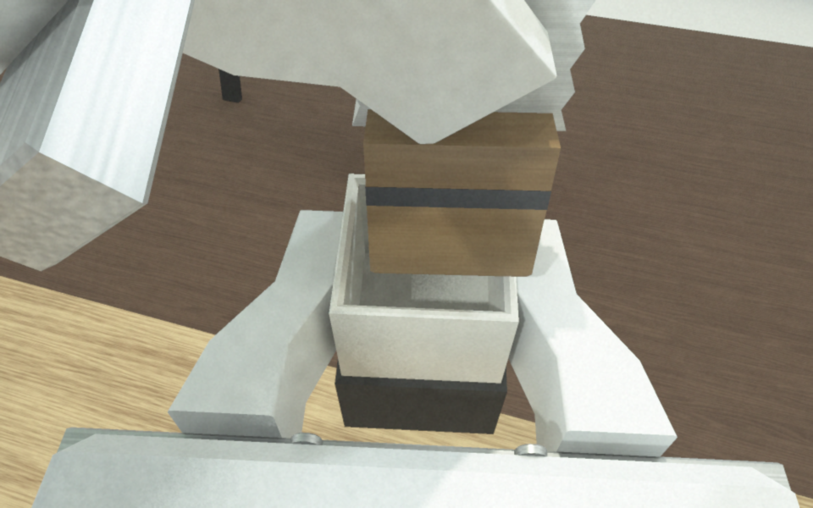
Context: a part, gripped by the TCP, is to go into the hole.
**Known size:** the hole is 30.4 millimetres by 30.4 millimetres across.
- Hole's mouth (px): (426, 240)
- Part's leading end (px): (449, 222)
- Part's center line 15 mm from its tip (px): (453, 162)
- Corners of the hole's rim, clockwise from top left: (358, 181), (499, 186), (505, 309), (342, 302)
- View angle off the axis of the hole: 37°
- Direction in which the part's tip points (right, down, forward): [-0.01, 0.69, 0.73]
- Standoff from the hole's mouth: 3.2 mm
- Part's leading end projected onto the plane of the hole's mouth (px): (448, 232)
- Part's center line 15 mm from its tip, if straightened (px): (453, 170)

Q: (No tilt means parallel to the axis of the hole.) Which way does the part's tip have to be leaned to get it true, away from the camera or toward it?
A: Away

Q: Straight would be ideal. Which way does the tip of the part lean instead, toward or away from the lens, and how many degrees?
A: Toward the lens, 8°

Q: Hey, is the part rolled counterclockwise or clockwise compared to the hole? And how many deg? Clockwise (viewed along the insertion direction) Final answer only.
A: Counterclockwise, 1°

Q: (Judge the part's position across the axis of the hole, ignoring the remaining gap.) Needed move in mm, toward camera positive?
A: 2.3 mm

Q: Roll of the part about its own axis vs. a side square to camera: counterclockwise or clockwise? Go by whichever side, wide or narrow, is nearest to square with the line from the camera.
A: Counterclockwise
